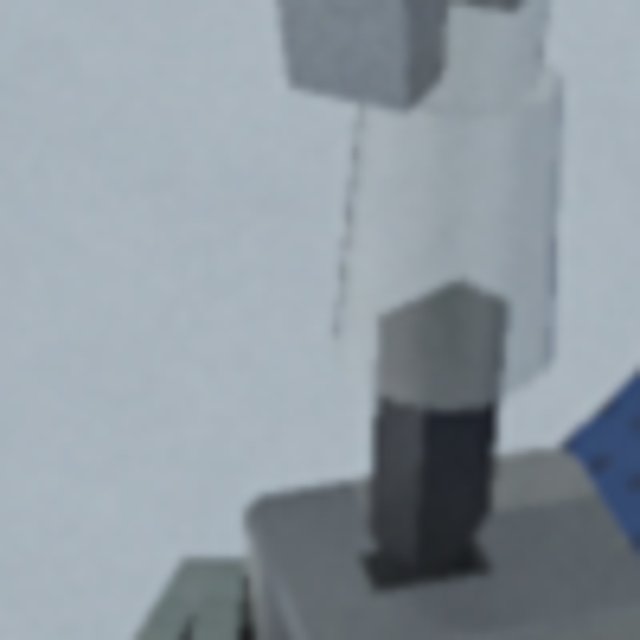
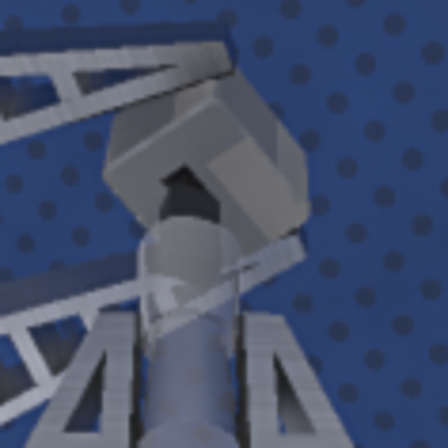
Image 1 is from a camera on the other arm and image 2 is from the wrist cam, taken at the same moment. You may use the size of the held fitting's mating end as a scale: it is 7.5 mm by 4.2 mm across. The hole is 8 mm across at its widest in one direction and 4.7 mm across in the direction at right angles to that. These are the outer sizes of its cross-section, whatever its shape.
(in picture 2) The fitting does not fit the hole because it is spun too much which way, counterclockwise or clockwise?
counterclockwise
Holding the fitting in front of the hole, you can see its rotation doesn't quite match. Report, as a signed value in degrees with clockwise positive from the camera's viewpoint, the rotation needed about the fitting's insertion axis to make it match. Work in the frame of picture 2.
+32.0 degrees
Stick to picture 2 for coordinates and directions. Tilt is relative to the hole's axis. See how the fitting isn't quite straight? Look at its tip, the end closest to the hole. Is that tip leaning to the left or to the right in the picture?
Left
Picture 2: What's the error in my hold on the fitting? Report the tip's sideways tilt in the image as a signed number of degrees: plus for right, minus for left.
-2.6°
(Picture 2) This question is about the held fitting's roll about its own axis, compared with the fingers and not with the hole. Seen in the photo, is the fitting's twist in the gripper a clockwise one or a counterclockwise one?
It's a clockwise twist.
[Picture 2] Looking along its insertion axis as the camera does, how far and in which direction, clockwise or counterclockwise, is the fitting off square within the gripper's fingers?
It's 20.7° clockwise off square in the fingers.
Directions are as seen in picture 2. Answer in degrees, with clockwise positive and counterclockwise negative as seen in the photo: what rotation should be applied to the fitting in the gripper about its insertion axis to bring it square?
-20.7°
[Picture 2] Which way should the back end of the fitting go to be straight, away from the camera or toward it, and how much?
Toward the camera, 3.7 degrees.
